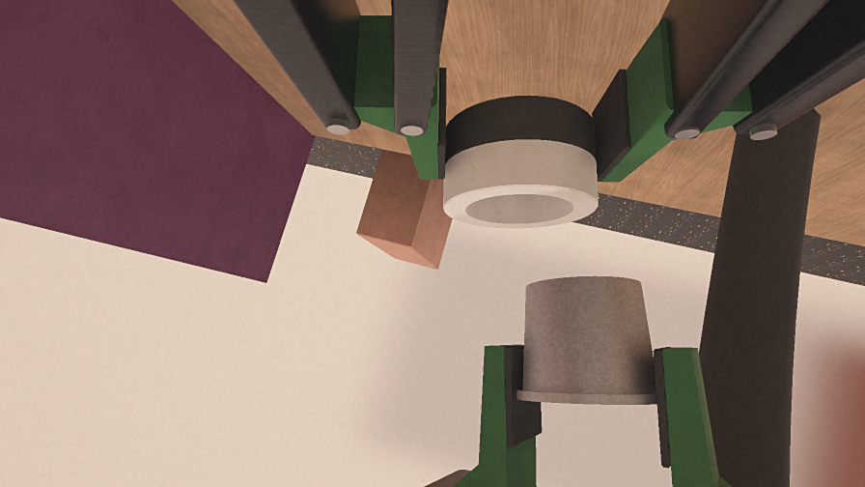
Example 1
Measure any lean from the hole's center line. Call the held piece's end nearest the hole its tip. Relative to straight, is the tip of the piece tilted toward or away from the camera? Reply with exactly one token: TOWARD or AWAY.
AWAY
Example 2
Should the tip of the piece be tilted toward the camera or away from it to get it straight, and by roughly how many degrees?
Toward the camera, 2°
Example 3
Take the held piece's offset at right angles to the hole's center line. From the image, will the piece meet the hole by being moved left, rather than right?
Yes
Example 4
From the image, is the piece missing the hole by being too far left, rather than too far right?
No
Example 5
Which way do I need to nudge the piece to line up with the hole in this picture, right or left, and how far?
Left, 15.6 mm
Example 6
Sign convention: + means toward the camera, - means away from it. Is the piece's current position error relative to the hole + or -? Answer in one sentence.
The error is +.
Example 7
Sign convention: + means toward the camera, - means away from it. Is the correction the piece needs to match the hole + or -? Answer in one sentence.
The correction is -.
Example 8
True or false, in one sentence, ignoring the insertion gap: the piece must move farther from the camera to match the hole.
True, it must move farther from the camera.
